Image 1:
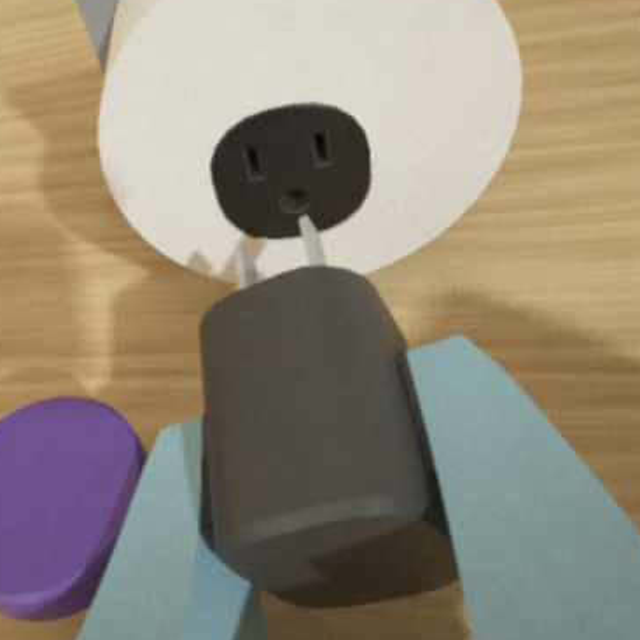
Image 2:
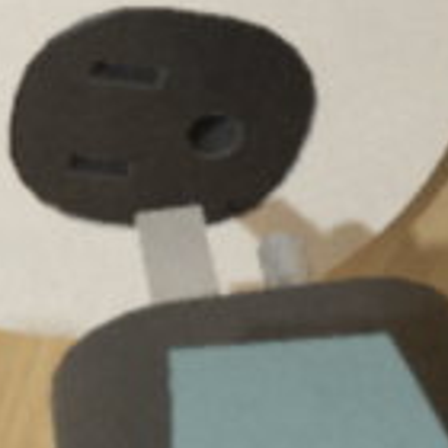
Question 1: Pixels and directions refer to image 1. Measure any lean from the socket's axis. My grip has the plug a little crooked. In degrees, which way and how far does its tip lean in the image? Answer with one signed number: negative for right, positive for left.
2°
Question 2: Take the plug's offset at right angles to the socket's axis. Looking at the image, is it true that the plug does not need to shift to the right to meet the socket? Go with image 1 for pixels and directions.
No
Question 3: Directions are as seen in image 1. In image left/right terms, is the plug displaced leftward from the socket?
Yes
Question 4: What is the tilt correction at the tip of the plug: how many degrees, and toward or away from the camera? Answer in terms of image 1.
3° away from the camera
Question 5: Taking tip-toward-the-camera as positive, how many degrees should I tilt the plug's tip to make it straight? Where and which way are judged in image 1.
-3 degrees
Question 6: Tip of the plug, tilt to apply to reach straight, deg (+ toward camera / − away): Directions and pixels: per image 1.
-3°
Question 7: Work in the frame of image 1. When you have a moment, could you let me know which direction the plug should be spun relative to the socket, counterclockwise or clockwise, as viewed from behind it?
Clockwise
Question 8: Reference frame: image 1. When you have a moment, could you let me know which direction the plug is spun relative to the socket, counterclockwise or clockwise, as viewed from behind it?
Counterclockwise
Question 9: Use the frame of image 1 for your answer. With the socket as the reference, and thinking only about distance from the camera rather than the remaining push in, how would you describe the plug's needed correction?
Closer to the camera
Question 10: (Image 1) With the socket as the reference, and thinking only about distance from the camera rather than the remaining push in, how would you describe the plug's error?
Further from the camera than the target
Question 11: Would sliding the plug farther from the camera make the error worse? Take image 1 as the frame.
Yes
